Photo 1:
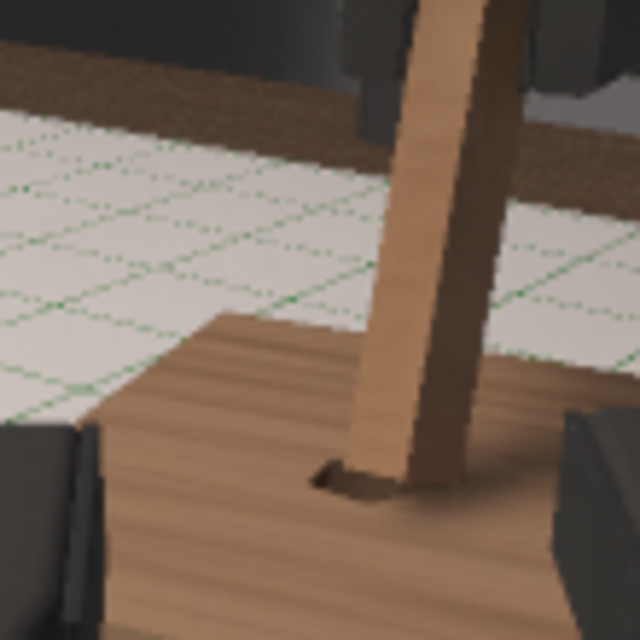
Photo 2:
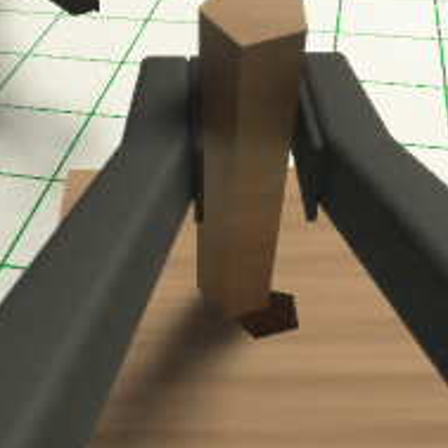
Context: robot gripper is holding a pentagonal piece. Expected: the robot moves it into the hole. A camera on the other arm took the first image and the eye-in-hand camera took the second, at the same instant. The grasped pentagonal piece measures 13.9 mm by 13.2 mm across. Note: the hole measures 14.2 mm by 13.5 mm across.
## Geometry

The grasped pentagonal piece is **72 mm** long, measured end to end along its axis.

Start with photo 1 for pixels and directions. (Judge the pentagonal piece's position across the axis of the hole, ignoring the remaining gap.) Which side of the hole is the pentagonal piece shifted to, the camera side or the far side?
The camera side, 5 mm.

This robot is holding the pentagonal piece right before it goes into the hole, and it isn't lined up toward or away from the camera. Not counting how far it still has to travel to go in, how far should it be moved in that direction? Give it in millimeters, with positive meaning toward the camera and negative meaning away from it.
-5 mm

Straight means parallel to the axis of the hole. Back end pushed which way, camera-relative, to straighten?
Toward the camera.

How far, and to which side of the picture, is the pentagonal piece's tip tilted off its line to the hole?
4.3° to the left

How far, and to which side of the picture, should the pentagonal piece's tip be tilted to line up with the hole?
4.3° to the right

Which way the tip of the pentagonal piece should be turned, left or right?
It should be turned to the right.

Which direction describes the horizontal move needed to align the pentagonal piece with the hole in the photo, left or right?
Left
